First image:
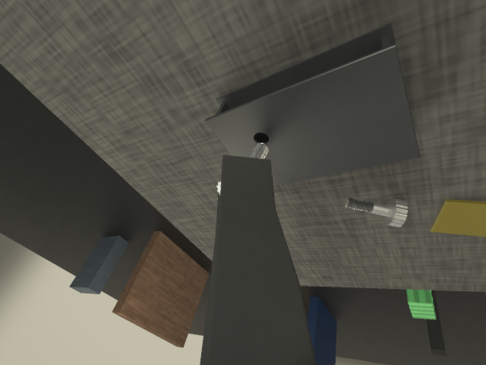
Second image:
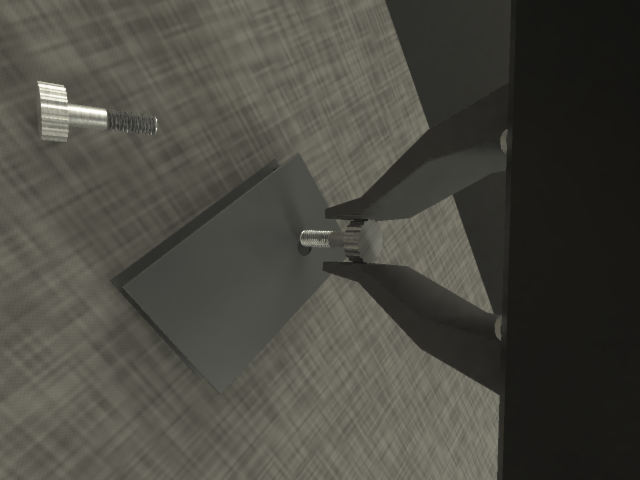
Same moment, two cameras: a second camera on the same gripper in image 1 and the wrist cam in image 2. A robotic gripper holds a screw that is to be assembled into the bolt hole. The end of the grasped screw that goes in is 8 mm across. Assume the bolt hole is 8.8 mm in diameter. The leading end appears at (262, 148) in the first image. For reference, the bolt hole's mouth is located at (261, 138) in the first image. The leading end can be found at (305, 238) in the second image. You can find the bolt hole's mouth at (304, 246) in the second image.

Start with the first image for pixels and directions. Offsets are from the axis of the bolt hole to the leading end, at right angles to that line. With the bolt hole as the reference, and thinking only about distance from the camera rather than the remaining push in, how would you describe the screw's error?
Further from the camera than the target
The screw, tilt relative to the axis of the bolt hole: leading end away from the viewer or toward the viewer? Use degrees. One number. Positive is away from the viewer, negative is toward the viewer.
1
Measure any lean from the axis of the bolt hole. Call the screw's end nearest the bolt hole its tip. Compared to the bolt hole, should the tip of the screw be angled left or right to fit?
Left.
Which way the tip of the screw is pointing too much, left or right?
It points too much to the right.
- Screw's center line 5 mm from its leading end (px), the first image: (258, 153)
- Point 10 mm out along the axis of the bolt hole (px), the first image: (257, 150)
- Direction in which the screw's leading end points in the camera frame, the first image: [0.40, -0.67, 0.63]
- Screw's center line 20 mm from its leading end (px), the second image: (337, 239)
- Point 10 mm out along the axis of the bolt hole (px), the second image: (317, 247)
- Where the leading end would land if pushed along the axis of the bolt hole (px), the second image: (301, 238)
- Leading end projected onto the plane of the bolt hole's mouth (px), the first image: (263, 145)
